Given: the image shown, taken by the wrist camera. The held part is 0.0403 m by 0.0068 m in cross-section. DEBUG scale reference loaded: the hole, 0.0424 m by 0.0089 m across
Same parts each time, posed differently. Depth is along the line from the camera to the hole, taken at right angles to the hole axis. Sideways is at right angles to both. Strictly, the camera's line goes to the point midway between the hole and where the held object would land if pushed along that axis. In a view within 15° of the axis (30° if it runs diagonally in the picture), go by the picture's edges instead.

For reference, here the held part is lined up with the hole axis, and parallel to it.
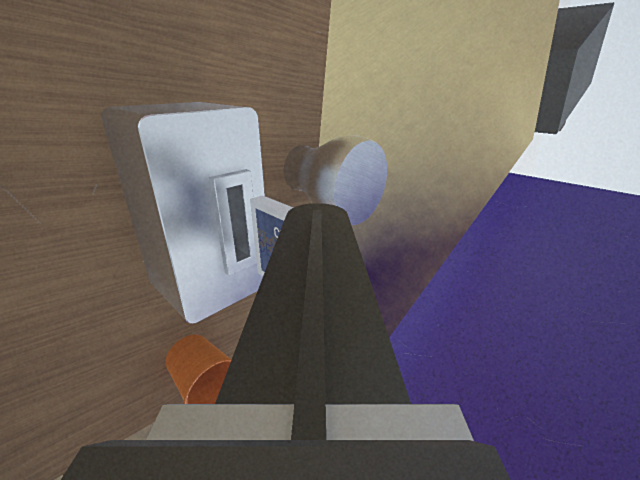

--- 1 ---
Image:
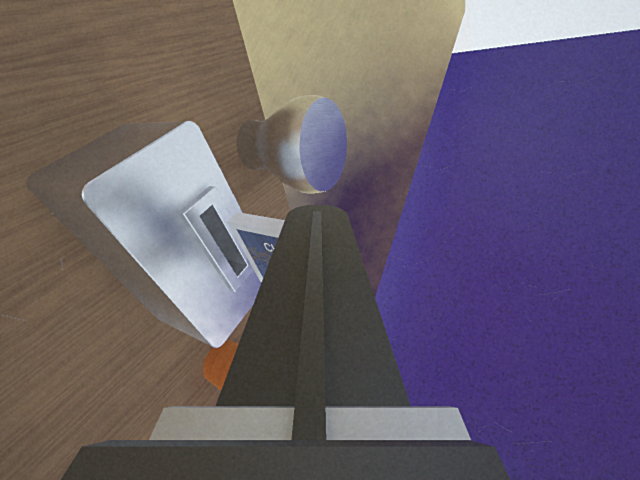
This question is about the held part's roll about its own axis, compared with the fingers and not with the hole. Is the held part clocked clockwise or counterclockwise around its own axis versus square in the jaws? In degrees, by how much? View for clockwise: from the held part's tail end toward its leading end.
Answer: 19° counterclockwise
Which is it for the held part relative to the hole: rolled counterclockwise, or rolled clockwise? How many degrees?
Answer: 0°
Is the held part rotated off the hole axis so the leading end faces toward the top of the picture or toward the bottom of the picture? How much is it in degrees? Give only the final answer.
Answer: 0°
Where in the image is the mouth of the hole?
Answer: [226, 243]
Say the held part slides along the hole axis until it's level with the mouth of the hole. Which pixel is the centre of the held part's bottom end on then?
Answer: [225, 243]

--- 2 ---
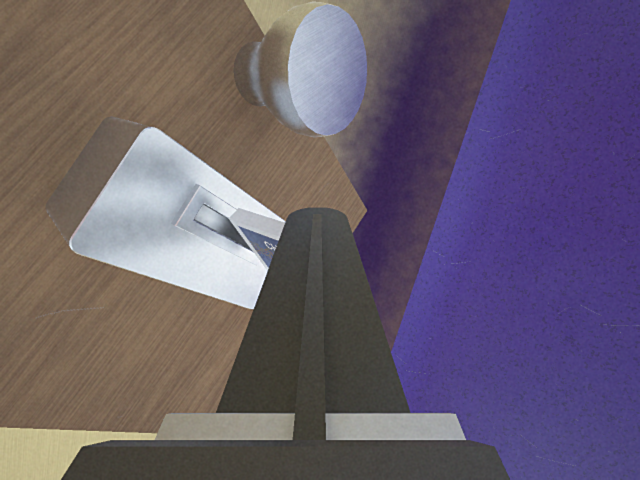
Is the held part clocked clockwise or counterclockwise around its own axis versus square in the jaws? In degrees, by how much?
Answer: 27° counterclockwise
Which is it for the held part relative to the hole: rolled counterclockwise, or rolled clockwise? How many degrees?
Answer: 19° clockwise
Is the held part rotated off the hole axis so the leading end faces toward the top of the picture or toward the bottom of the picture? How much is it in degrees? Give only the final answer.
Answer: 6° down
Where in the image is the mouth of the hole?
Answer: [232, 230]
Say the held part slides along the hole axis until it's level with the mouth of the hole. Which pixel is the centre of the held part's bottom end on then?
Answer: [237, 232]

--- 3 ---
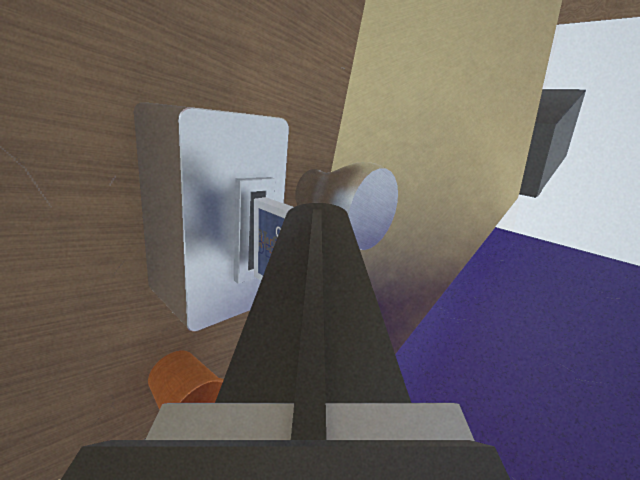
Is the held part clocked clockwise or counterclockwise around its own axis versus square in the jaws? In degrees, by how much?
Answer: 8° clockwise
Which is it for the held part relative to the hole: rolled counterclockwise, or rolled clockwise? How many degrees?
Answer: 2° counterclockwise
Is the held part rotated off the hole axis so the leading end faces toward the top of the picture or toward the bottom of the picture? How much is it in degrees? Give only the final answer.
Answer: 1° down
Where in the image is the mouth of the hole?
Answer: [256, 232]
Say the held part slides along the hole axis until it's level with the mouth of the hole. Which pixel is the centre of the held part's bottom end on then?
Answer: [250, 233]

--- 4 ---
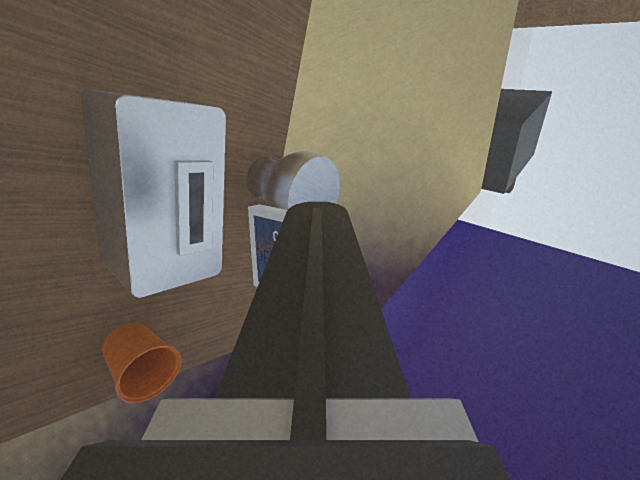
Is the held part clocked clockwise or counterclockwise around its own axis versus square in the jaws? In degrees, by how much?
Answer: 7° clockwise
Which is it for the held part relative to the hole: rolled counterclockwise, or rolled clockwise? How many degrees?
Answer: 3° counterclockwise
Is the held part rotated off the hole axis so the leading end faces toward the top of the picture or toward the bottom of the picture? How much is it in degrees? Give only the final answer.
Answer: 7° down
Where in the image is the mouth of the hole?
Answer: [196, 209]
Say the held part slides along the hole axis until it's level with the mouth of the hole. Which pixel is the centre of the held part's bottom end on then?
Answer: [200, 215]

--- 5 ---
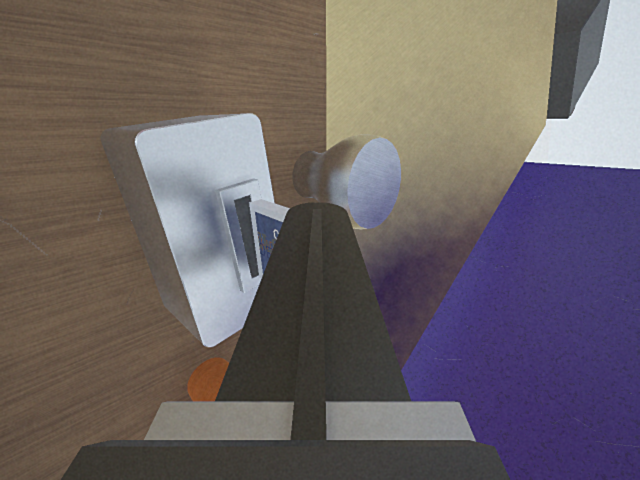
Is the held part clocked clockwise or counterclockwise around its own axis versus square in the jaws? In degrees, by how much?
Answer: 0°
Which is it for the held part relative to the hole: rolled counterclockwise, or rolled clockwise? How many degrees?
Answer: 3° clockwise
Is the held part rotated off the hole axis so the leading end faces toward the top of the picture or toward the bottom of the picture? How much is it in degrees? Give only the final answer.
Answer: 2° up
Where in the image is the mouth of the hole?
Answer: [251, 238]
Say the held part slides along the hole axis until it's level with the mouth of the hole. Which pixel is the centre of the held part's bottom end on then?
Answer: [256, 237]

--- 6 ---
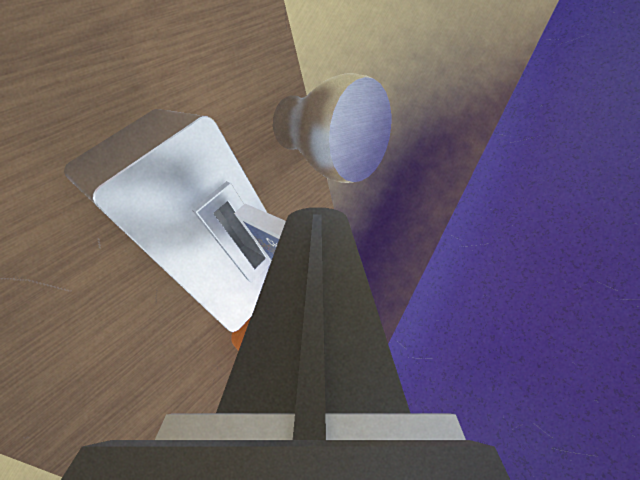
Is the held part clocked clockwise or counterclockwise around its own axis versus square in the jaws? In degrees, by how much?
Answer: 28° counterclockwise
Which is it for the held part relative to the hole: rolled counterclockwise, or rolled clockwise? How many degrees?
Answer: 2° counterclockwise
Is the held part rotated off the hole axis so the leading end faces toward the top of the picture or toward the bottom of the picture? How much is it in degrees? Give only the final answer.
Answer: 0°
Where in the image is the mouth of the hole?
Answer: [242, 237]
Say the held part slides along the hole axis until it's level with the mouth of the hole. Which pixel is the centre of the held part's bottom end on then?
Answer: [249, 231]

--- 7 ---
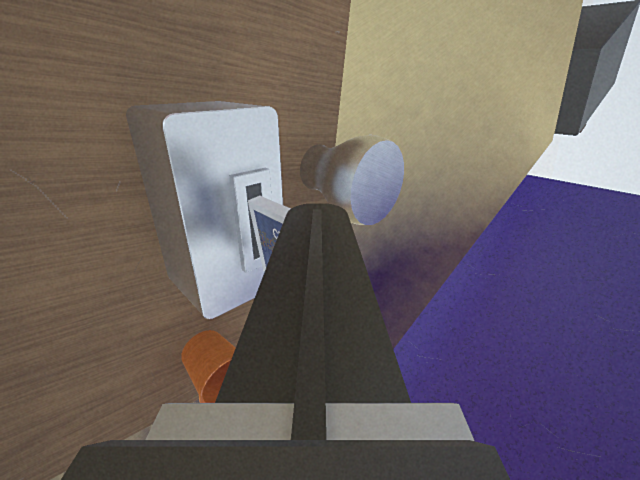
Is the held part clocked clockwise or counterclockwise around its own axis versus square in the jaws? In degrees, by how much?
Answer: 6° counterclockwise
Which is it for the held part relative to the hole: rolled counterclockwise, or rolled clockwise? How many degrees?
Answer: 6° counterclockwise
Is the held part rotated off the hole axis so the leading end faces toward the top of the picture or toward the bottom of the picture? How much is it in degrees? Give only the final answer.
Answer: 0°
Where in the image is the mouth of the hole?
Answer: [257, 223]
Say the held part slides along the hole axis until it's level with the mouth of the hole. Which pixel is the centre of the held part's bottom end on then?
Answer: [247, 227]
